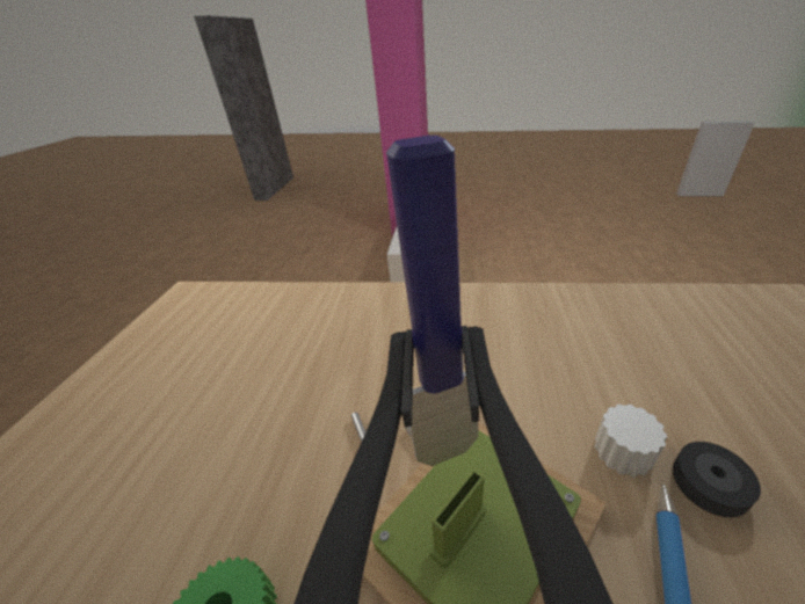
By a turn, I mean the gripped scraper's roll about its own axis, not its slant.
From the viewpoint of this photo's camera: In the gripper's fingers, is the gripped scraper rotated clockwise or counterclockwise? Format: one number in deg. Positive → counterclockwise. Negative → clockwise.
+20
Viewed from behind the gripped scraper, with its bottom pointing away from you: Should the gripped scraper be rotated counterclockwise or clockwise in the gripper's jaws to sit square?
Clockwise
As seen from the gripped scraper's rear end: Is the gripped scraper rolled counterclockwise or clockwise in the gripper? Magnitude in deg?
Counterclockwise, 20°
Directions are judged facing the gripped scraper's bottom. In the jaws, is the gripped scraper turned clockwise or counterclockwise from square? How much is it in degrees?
Clockwise, 20°
